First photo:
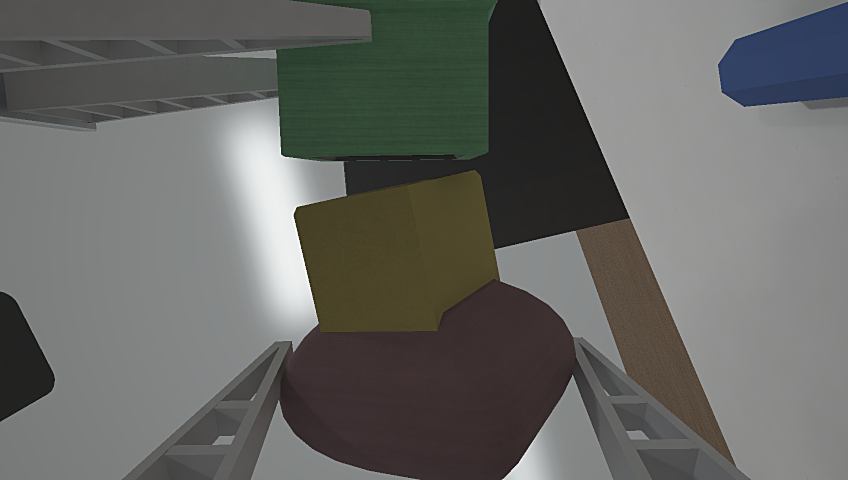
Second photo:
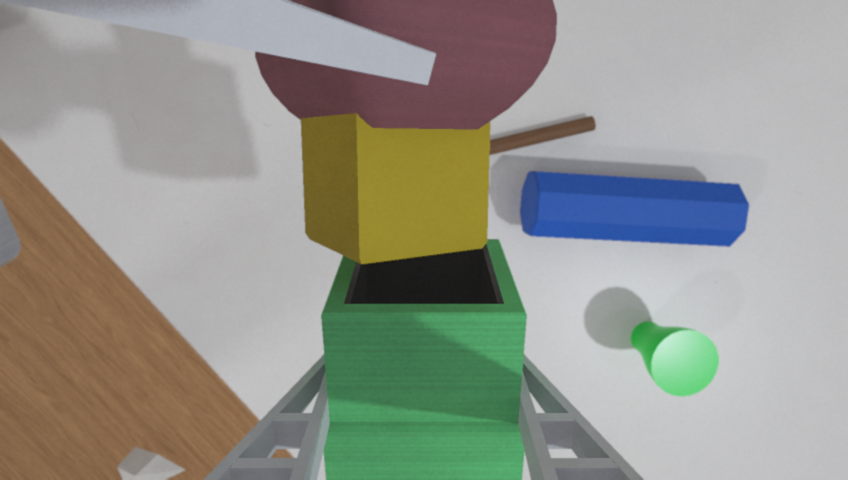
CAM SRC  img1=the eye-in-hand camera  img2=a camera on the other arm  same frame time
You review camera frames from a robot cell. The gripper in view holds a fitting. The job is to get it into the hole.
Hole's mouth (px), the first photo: [391, 158]
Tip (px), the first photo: [389, 187]
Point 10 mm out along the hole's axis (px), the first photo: [392, 202]
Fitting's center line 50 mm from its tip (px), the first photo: [434, 404]
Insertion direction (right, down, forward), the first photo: [-0.02, -0.99, -0.12]
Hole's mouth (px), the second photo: [423, 270]
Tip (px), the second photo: [392, 243]
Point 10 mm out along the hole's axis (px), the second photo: [423, 228]
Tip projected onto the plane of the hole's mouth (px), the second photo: [393, 270]
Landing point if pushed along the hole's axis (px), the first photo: [388, 157]
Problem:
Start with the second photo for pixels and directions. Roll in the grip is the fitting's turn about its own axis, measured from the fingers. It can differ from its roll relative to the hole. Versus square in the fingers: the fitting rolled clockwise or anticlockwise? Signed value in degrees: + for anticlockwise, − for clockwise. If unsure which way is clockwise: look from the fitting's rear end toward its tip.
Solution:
32
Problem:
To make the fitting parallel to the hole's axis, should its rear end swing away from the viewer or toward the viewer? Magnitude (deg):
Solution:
Toward, 11 degrees
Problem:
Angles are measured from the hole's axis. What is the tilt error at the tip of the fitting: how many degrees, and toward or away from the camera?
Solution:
11° toward the camera
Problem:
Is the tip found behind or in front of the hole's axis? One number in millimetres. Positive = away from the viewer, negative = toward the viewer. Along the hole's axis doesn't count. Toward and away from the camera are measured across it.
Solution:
0.0
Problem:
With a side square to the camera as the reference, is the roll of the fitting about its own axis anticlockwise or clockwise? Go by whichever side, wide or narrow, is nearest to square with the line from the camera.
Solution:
Anticlockwise
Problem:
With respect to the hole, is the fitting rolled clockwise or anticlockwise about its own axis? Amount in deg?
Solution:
Anticlockwise, 32 degrees
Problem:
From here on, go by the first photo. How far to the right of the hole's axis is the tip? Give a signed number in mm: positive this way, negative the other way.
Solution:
-0.7
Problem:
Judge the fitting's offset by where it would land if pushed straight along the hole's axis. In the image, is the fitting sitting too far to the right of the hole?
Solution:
No
